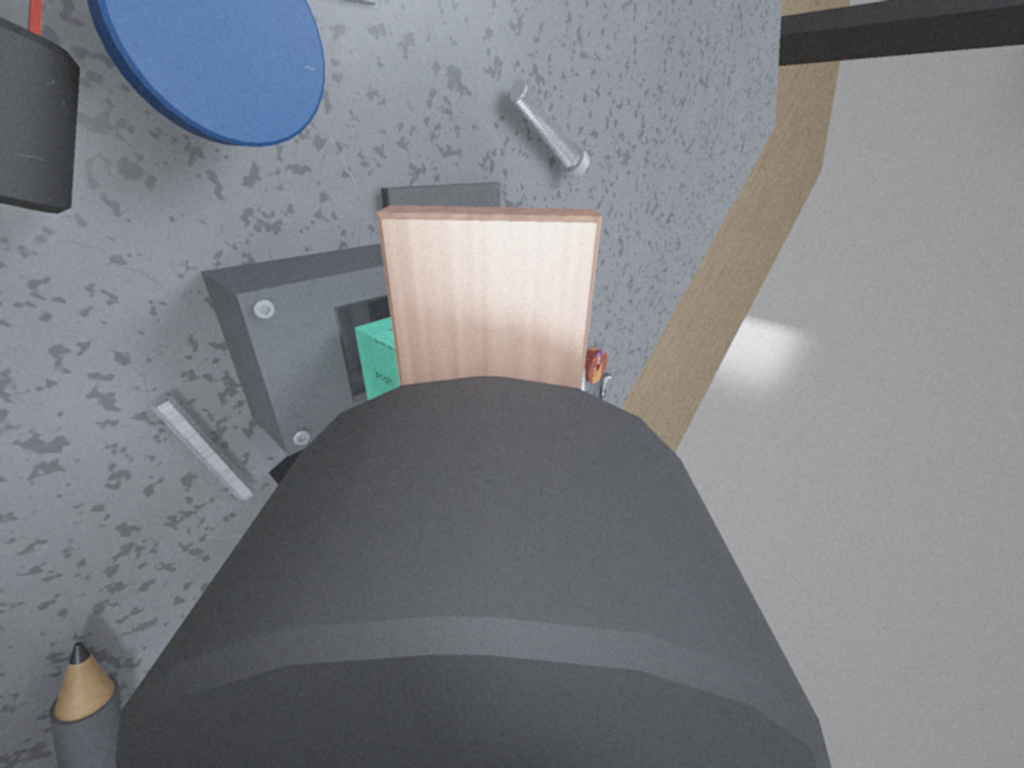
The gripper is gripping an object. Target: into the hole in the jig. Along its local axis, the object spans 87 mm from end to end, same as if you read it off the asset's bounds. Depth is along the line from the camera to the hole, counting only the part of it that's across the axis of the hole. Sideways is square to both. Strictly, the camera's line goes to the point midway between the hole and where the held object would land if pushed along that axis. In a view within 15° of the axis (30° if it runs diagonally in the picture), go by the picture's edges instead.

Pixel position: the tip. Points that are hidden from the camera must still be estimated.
[383, 358]

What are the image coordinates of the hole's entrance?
[376, 347]

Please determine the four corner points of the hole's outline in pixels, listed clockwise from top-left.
[339, 311], [397, 296], [407, 377], [356, 398]

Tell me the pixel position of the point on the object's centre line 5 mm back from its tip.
[391, 363]

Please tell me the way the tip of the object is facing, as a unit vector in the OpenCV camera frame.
[-0.74, -0.35, 0.58]

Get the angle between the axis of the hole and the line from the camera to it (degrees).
36

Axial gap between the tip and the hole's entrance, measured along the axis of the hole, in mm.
7 mm

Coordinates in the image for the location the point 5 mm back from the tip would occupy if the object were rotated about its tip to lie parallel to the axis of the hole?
[391, 363]

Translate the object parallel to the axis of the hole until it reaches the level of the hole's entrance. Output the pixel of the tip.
[372, 352]

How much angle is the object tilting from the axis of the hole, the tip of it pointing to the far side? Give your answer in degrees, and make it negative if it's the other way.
0

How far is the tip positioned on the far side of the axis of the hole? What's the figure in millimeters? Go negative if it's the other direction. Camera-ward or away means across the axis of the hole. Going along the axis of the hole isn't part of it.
0
